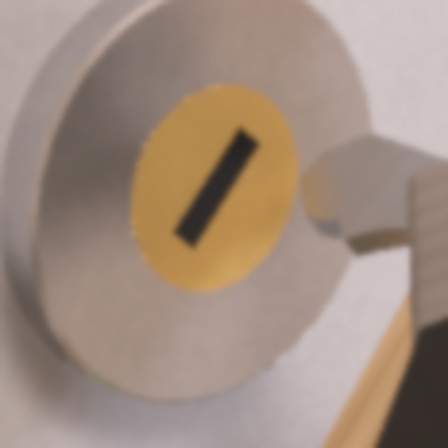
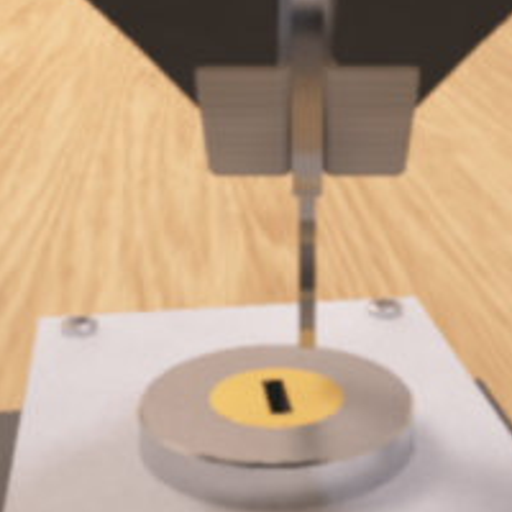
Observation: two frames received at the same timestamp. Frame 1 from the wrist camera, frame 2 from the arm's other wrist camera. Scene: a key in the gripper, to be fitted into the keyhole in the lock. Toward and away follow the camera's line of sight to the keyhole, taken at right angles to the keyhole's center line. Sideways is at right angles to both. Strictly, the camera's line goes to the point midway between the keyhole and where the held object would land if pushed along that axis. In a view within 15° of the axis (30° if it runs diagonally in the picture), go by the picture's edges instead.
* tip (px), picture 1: [316, 175]
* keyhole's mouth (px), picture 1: [216, 187]
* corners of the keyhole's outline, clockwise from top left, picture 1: [239, 125], [260, 143], [193, 250], [171, 232]
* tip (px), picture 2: [307, 344]
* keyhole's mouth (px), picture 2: [276, 396]
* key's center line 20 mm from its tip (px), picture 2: [307, 165]
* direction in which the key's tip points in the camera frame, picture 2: [0.00, 0.97, 0.26]
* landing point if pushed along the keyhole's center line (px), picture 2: [307, 376]
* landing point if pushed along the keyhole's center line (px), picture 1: [284, 162]
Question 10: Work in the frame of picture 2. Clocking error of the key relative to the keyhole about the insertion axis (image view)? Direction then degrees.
CW 9 deg
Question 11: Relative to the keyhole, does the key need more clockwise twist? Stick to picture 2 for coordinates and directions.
No.
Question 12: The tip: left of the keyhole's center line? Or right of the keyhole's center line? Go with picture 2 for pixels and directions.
right
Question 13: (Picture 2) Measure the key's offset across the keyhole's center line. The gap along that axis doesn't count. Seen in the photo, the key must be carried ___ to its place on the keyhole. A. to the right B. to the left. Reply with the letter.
B
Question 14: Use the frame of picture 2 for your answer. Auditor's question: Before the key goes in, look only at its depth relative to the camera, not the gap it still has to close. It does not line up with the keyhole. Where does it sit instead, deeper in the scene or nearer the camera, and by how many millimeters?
Deeper in the scene, 5 mm
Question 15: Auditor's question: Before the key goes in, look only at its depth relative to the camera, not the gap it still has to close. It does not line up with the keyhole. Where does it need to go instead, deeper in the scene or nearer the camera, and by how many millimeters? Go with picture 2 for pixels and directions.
Nearer the camera, 5 mm
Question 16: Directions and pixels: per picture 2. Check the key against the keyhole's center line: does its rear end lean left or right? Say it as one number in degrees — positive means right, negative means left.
0
